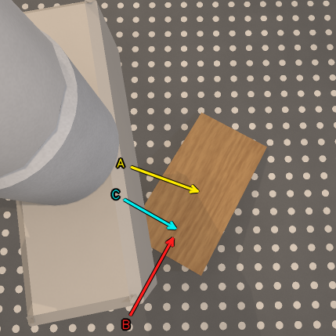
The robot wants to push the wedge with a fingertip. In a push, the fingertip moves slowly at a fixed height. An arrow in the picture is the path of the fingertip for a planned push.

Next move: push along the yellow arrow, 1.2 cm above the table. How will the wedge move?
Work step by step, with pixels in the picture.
The push goes from (131, 167) to (197, 191).
In the picture, it goes mostly right.
The center of mass is at (192, 204).
The push's line passes above the center of mass.
Pushing right, above the center of mass, turns it clockwise.
Answer: It slides, and turns clockwise by about 20° (seen from above).
